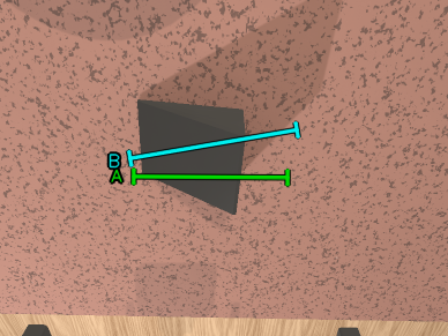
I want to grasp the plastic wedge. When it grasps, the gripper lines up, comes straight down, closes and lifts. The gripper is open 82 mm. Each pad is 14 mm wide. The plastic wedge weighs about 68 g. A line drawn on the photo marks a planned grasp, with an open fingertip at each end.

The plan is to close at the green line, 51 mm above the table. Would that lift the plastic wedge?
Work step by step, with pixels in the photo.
Open fingertips: [133, 176] and [287, 177]
Way in: clear.
Between the pads: nothing. They close 5 mm short of it.
Answer: No
